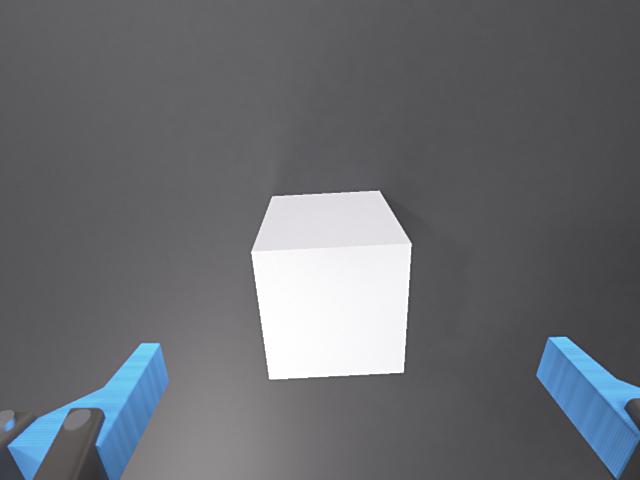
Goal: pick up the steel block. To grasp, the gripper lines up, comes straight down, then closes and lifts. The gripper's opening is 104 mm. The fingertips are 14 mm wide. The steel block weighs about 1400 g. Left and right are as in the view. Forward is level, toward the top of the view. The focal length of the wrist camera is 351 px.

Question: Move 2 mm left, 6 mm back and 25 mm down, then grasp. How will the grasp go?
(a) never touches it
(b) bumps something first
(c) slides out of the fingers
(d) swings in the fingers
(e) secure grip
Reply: a

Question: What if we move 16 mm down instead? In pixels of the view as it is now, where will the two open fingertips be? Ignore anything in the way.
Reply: (184, 326) and (512, 321)
